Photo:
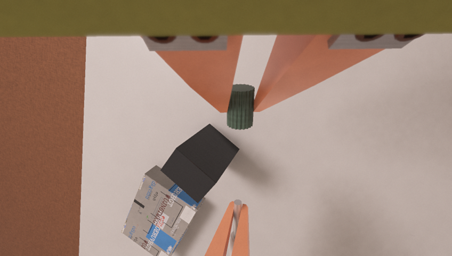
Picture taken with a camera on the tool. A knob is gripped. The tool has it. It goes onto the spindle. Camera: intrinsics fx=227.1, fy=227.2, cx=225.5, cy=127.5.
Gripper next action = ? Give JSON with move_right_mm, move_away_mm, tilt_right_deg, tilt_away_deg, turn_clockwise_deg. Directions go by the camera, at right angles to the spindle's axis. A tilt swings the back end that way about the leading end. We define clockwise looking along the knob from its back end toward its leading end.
{"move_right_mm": 0.0, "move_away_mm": 0.0, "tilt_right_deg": 0, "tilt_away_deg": 0, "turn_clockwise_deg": 0}
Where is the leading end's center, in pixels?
(239, 124)
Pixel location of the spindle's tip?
(237, 202)
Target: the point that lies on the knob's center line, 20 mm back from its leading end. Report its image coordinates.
(240, 93)
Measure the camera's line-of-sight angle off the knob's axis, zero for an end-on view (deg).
65.0°
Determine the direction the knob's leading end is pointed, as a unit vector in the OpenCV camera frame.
[0.00, 0.90, 0.44]
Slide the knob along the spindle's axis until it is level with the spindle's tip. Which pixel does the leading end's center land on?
(237, 202)
